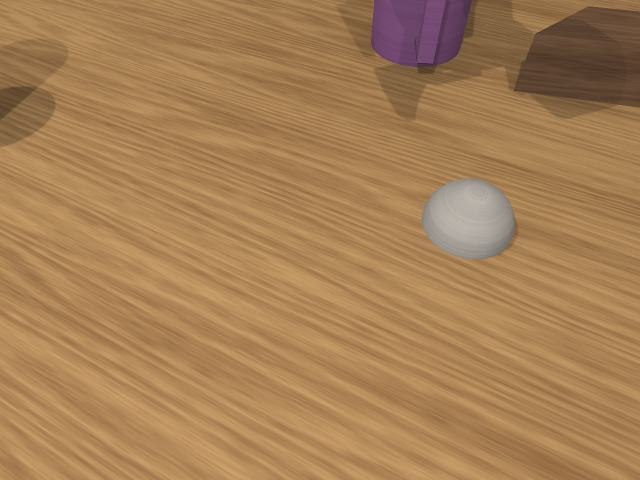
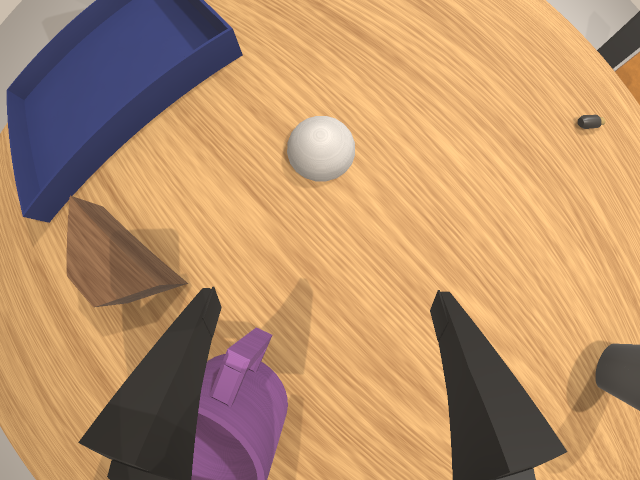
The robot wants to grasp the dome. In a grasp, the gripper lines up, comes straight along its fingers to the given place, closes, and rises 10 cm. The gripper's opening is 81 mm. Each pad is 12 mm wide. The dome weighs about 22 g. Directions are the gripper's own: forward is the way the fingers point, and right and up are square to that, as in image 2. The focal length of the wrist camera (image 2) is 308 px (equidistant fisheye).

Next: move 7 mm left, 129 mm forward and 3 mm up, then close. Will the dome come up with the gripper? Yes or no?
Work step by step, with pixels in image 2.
Open fingertips: (260, 152) and (375, 152)
Their height above the table: 19 mm
Way in: clear.
The fingers overlap it by 6 mm from their tips.
They meet a corner or a slope.
That's too steep for friction to hold.
Answer: No
